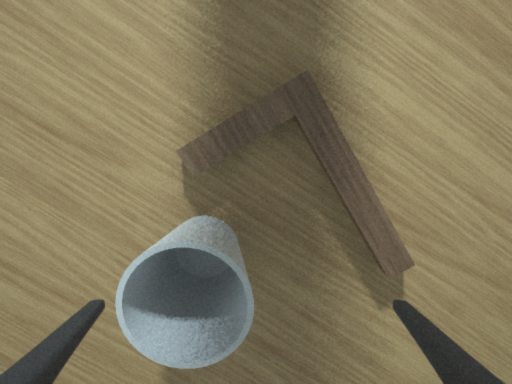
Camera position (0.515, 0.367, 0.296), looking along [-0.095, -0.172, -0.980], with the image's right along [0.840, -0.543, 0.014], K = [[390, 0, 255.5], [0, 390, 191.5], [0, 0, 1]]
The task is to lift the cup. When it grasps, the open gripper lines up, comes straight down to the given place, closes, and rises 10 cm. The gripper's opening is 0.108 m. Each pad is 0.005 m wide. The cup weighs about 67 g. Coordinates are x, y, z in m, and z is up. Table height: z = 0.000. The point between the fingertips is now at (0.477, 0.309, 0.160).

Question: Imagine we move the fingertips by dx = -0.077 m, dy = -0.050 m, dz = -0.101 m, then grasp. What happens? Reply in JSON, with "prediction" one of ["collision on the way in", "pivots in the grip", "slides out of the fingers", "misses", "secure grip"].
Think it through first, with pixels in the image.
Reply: Open fingertips: (113, 348) and (275, 348)
Their height above the table: 0.059 m
Way in: clear.
Between the pads: nothing. They close 0.009 m to the side of it.
Answer: {"prediction": "misses"}

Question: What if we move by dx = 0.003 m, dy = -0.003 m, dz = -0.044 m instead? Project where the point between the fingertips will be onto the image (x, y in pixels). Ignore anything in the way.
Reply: (258, 263)

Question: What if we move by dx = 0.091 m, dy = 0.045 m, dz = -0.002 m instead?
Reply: (401, 61)

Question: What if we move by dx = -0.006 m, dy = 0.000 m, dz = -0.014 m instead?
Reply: (237, 296)

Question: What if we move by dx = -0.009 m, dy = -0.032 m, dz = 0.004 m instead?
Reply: (275, 383)

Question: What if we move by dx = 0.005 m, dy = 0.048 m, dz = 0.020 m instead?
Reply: (177, 203)

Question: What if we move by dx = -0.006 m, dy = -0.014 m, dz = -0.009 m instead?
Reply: (255, 328)
